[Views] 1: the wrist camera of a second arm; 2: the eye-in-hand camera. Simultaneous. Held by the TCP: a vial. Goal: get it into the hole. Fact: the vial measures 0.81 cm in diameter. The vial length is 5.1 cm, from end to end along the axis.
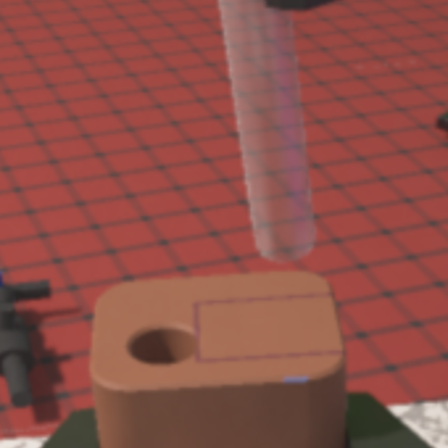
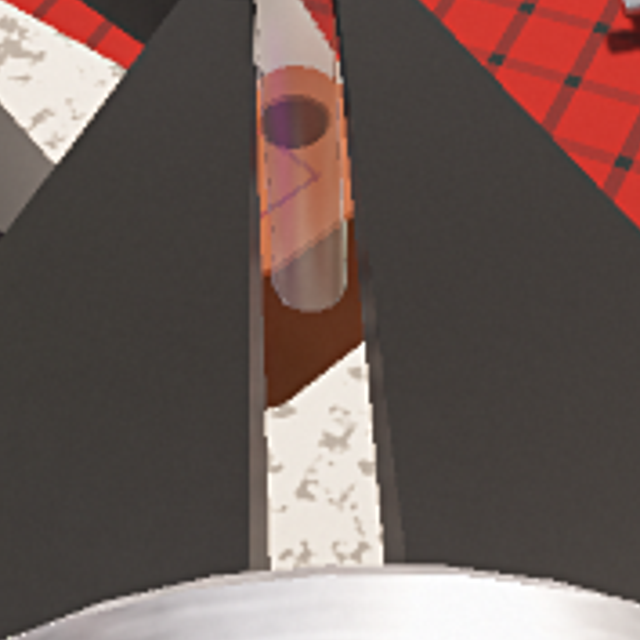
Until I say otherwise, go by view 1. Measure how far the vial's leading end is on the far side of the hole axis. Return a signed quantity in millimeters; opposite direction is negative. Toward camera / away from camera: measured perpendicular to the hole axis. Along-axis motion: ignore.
21.6
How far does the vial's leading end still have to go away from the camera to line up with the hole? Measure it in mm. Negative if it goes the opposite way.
-21.6
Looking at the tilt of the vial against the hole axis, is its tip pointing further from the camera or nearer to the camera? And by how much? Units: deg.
7° further
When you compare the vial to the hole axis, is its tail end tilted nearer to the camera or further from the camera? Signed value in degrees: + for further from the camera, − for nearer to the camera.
-7
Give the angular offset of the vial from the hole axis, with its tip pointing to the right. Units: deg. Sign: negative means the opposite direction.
6
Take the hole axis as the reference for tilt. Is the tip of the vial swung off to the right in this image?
Yes.
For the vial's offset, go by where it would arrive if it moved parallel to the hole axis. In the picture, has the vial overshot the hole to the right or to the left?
It has overshot to the right.
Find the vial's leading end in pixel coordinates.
[286, 245]
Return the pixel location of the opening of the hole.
[164, 343]
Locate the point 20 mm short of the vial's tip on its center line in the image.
[269, 116]
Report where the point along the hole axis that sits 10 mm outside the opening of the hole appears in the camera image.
[157, 273]
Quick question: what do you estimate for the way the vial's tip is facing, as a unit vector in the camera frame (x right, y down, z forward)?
[0.18, 0.71, 0.68]
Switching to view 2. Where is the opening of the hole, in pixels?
[292, 121]
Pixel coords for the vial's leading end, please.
[310, 288]
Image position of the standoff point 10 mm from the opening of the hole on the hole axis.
[288, 60]
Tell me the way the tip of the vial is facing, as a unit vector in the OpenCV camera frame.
[0.07, 0.86, 0.50]
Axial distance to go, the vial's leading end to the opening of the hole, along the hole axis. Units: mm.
0.7 mm
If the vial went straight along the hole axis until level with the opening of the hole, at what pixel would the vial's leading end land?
[310, 292]
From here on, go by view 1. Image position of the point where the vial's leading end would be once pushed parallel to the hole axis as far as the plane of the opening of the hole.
[286, 250]
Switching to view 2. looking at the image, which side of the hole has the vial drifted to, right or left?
right
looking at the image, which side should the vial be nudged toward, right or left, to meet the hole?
left
